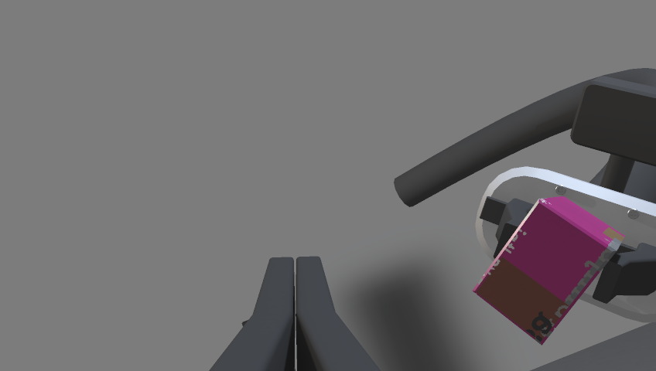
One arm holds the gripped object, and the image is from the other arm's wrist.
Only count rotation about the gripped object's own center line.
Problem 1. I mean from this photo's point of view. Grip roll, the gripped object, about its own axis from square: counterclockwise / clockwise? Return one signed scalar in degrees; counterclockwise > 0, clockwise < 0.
-15
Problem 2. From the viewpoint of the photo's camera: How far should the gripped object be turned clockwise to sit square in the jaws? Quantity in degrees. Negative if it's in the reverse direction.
-15
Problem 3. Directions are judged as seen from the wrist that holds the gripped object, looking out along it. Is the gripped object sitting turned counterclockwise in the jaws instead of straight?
yes
